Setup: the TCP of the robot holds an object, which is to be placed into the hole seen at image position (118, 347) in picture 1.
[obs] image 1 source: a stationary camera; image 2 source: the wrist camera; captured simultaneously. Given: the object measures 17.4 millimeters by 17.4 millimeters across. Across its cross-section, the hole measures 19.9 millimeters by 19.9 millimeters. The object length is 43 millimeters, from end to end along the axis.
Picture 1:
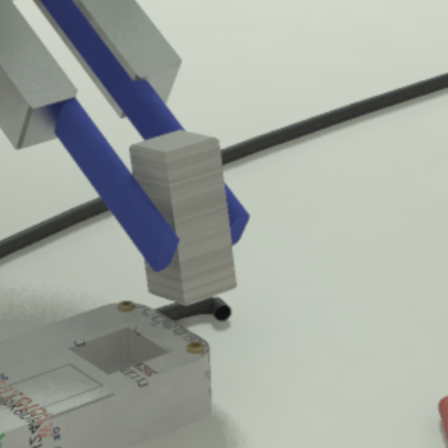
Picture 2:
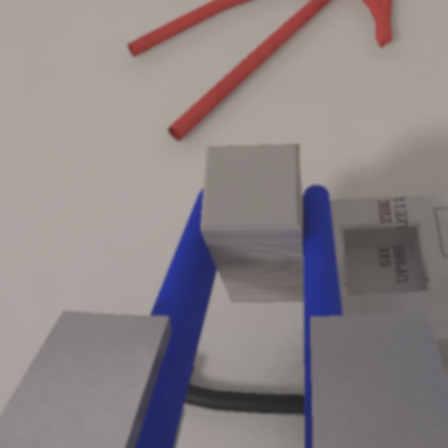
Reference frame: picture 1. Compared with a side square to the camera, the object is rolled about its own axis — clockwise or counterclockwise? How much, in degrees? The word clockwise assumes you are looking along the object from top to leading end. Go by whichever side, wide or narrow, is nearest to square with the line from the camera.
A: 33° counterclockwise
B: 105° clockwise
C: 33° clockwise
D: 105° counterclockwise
A
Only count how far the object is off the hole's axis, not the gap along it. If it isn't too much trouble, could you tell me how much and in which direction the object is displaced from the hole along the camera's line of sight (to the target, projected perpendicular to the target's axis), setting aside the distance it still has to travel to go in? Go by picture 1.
21 mm away from the camera
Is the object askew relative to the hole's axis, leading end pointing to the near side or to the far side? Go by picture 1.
Near side
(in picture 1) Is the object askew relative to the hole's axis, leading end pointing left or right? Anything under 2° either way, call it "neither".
Right
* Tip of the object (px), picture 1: (192, 291)
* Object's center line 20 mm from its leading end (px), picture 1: (183, 222)
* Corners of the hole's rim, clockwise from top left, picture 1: (67, 345), (128, 324), (171, 350), (109, 372)
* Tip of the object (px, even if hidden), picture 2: (269, 269)
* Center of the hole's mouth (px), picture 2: (384, 257)
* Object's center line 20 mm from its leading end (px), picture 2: (262, 235)
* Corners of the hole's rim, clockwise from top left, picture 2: (343, 227), (417, 223), (428, 289), (347, 293)
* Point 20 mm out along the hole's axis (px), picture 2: (391, 212)
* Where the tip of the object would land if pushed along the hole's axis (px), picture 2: (270, 280)
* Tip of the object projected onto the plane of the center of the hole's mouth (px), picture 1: (193, 310)
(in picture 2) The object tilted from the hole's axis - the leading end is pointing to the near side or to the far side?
Far side
